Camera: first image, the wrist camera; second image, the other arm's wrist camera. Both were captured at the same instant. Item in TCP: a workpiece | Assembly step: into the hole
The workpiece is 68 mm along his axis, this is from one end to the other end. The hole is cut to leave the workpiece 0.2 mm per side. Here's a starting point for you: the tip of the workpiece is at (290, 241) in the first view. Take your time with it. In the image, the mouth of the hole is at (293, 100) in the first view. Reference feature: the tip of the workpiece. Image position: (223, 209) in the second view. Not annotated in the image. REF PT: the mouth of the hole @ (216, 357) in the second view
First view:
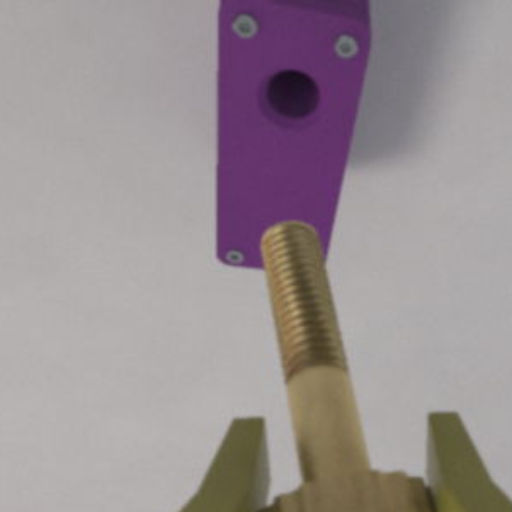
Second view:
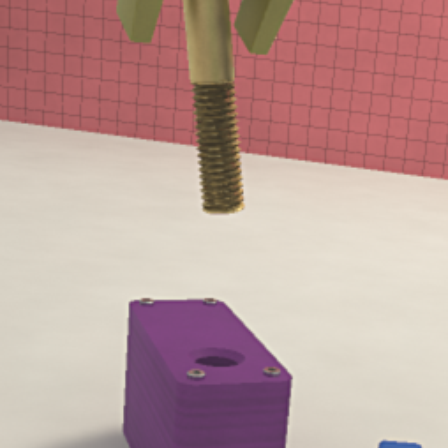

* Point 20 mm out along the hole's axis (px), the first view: (291, 158)
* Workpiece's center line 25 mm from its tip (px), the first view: (309, 340)
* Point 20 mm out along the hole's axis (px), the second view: (221, 289)
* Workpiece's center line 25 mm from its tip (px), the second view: (215, 118)
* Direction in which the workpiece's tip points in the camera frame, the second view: [0.02, 0.94, 0.34]
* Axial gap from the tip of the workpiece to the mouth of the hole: 42.2 mm
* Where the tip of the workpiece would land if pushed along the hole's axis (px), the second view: (212, 354)
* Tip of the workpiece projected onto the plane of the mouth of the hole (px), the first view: (294, 108)

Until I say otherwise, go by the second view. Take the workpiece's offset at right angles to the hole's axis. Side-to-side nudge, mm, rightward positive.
1.1 mm

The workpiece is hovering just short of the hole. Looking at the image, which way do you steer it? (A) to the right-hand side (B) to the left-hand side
A

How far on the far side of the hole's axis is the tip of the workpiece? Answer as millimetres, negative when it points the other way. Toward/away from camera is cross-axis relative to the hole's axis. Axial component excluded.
1.9

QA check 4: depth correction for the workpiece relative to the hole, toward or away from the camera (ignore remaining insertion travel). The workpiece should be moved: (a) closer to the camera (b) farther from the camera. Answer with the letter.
a

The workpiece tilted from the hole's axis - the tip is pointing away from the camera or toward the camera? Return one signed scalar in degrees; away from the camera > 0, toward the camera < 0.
4.2

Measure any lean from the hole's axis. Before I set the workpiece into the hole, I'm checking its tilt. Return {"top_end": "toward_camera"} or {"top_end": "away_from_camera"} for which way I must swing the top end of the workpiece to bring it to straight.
{"top_end": "away_from_camera"}

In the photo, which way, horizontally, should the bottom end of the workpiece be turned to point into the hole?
Left
